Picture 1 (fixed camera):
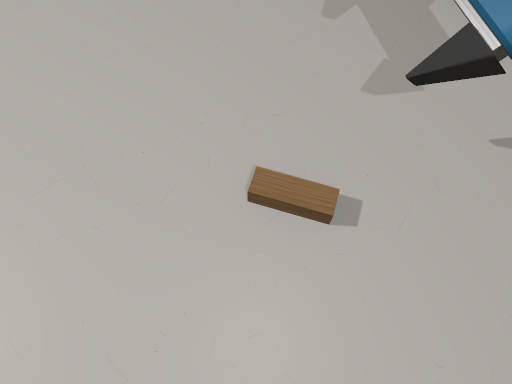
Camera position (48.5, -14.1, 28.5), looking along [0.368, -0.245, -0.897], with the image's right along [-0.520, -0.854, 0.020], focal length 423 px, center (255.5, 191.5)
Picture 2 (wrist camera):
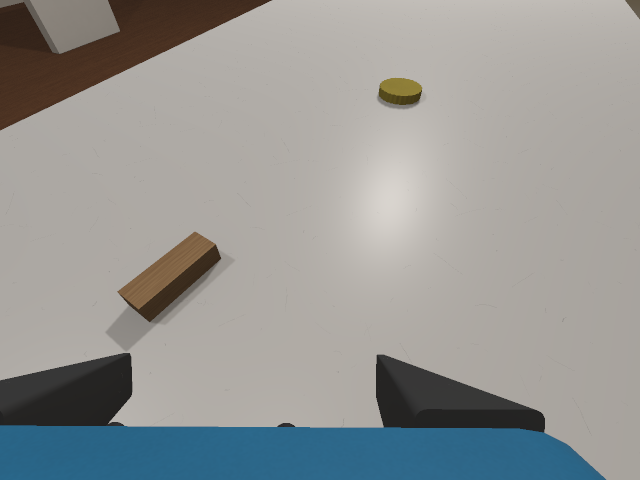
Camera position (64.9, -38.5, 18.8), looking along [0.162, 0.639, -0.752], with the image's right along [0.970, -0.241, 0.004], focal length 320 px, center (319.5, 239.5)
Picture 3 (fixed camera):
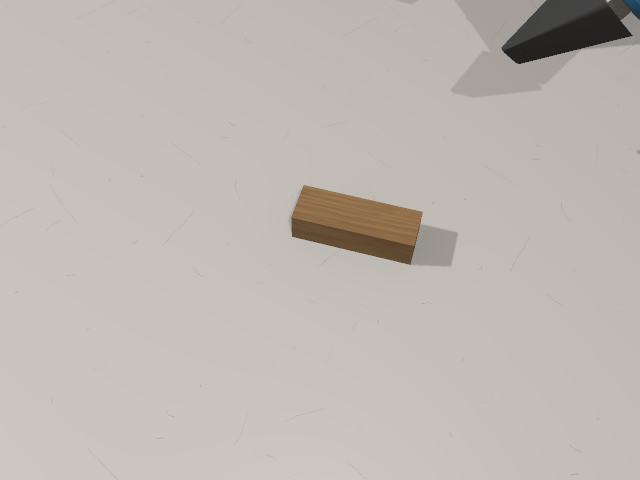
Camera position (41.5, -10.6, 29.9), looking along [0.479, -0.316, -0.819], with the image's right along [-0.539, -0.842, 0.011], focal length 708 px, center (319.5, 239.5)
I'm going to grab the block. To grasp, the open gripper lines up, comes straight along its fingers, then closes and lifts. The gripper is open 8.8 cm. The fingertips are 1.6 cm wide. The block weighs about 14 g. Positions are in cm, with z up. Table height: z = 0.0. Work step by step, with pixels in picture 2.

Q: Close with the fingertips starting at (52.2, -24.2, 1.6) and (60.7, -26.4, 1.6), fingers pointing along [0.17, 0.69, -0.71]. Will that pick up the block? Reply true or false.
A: Open fingertips: (67, 290) and (207, 291)
Their height above the table: 1.6 cm
Way in: clear.
The fingers overlap it by 0.9 cm from their tips.
They meet a corner or a slope.
That's too steep for friction to hold.
Answer: false
